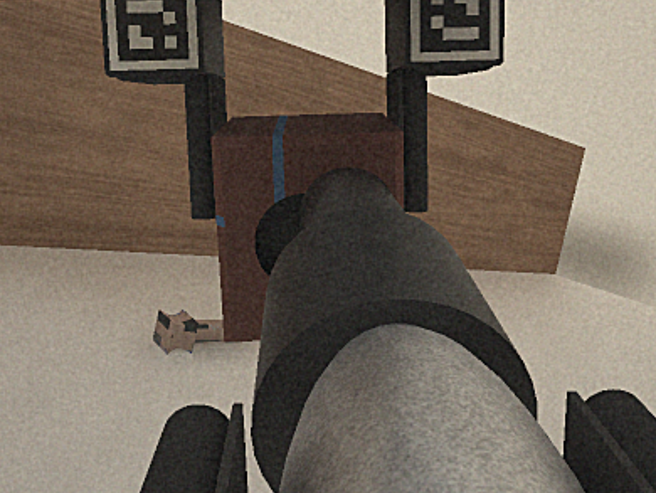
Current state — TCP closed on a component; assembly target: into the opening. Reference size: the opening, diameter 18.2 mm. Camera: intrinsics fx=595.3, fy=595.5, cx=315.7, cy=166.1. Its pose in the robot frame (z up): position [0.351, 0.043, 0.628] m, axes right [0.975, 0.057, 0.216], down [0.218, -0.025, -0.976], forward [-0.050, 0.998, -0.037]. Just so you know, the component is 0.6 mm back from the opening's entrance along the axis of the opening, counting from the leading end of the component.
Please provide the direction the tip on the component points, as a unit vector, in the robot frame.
[-0.13, 0.97, 0.22]
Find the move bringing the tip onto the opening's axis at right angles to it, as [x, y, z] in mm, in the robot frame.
[-5.5, 0.6, -7.9]
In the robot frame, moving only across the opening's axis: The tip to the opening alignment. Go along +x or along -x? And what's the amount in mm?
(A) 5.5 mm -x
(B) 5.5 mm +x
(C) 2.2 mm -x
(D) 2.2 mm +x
A
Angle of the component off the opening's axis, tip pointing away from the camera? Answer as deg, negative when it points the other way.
-4
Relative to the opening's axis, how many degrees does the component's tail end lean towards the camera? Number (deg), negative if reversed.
-4
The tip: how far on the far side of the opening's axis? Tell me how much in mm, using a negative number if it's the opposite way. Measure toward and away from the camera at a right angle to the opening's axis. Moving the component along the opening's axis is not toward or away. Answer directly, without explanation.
-5.8
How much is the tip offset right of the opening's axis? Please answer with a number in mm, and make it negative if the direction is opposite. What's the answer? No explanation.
7.8
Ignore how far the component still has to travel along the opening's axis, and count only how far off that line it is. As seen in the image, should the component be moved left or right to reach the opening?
Left
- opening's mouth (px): (306, 243)
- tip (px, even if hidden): (346, 207)
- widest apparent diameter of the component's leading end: 77 px
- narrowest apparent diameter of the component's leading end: 72 px
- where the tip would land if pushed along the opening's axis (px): (346, 206)
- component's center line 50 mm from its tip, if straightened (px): (383, 353)
